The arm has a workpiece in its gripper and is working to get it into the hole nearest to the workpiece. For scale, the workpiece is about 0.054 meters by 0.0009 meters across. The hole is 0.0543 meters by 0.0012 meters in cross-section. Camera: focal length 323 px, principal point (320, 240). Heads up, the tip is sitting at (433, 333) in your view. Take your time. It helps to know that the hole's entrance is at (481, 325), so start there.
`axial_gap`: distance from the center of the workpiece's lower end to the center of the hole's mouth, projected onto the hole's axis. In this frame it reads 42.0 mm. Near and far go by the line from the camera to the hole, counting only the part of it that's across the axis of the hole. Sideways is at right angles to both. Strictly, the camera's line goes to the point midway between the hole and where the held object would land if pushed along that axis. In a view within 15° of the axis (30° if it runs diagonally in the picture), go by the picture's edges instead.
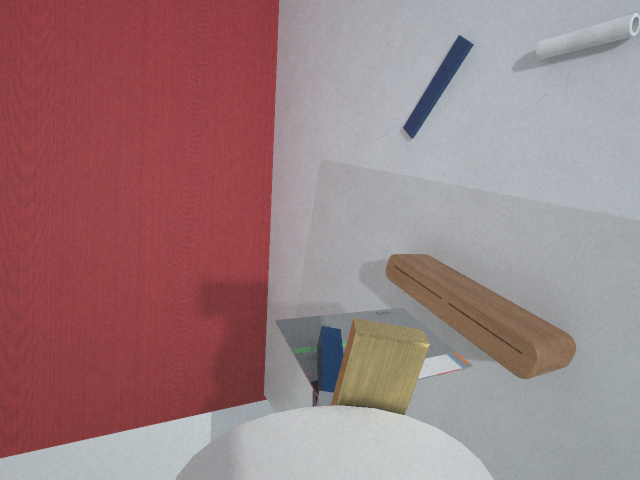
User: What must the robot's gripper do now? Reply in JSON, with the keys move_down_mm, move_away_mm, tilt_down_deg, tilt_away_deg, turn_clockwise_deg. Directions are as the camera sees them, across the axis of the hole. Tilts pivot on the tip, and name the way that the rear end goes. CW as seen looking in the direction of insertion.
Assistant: {"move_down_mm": -0.2, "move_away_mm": 0.0, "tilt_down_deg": 0, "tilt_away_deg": 0, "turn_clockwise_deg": 0}
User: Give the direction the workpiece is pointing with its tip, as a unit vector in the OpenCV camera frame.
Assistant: [0.88, 0.03, 0.47]
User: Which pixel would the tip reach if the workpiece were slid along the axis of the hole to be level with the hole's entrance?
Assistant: (481, 326)
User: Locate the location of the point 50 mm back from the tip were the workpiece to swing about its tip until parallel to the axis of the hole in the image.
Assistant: (361, 345)
